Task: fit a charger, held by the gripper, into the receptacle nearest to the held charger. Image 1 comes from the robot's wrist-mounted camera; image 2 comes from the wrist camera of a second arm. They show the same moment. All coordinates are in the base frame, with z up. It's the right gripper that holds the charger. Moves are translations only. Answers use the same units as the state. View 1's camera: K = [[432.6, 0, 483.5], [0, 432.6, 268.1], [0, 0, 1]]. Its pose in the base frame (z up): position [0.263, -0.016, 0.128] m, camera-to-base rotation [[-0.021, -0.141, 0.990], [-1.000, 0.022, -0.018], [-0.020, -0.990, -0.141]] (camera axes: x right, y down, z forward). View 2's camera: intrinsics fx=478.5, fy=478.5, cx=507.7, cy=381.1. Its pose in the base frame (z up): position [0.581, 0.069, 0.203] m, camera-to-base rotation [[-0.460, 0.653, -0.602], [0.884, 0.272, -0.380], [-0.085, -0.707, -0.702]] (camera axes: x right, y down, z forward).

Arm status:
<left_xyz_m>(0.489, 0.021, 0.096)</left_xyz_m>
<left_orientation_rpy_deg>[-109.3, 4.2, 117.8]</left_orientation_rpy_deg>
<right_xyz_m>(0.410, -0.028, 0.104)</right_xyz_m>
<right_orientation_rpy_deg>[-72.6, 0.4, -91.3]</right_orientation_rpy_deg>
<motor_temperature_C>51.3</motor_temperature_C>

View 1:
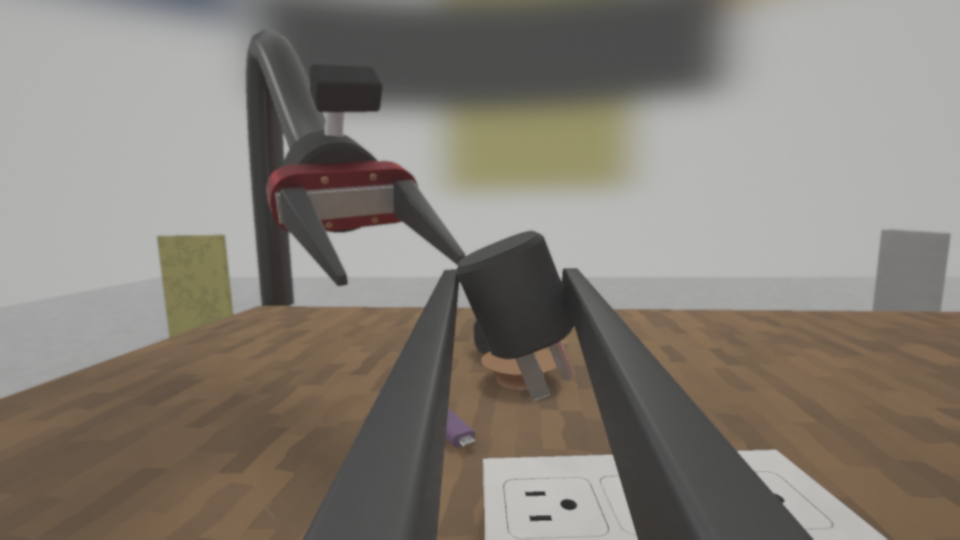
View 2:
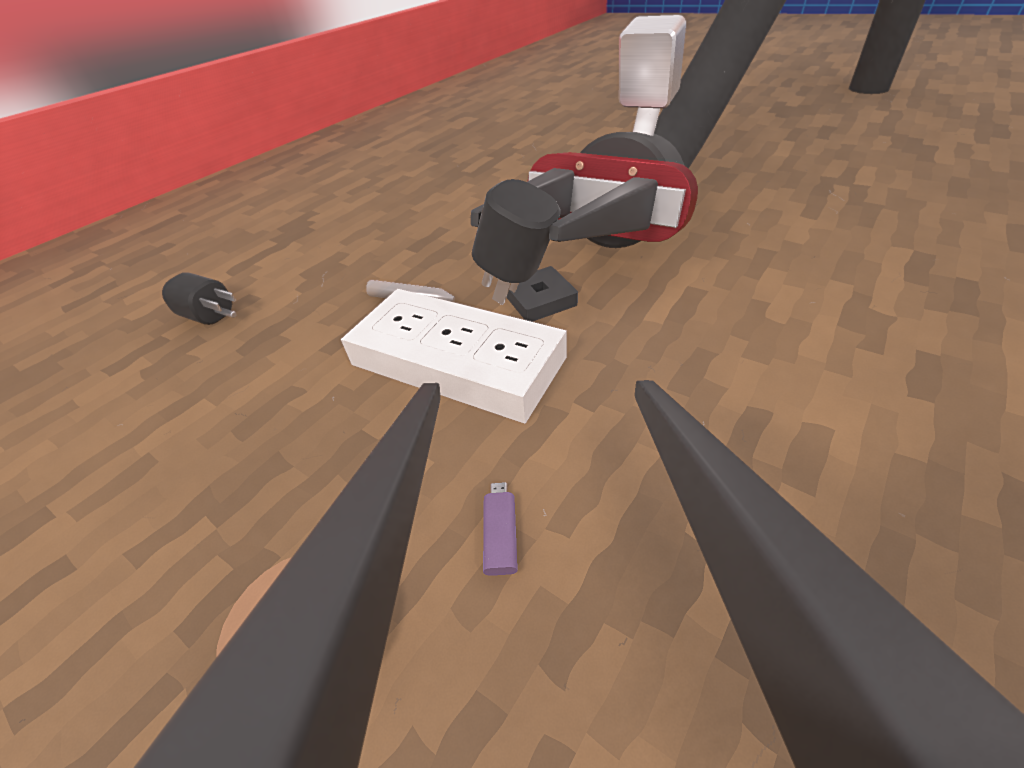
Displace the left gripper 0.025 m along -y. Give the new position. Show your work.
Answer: Now at (0.489, 0.021, 0.096)
Move by (0.000, -0.025, 0.000)
x: 0.489 + 0.000 = 0.489
y: 0.021 - 0.025 = -0.004
z: 0.096 + 0.000 = 0.096
So: (0.489, -0.004, 0.096)
